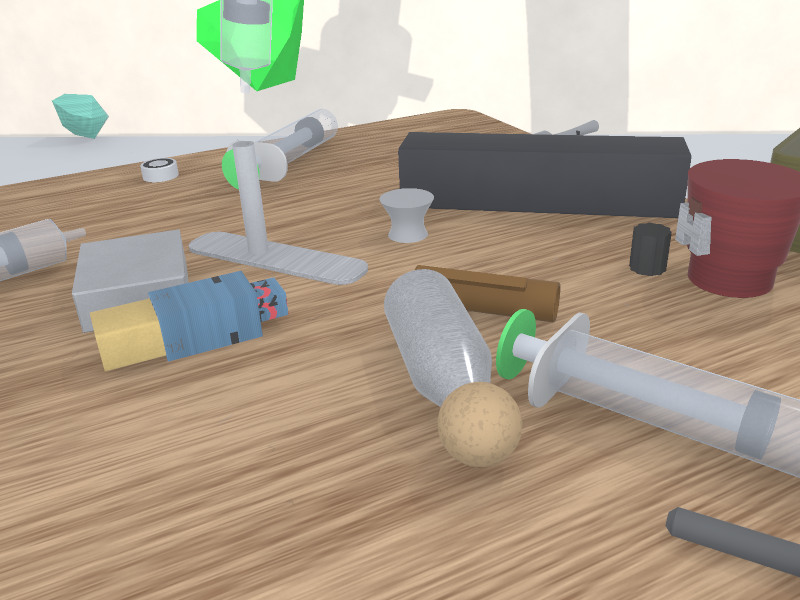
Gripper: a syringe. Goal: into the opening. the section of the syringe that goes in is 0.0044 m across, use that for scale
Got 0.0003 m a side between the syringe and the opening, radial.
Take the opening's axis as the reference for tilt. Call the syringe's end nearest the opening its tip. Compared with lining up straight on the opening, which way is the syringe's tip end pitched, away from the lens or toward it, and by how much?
Away from the lens, 4°
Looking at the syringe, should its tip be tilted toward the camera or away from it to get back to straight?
toward
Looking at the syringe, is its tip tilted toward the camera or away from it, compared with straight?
away
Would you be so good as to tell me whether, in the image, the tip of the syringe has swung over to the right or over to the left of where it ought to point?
It has swung 9° over to the left.
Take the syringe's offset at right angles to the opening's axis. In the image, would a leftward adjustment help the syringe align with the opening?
Yes
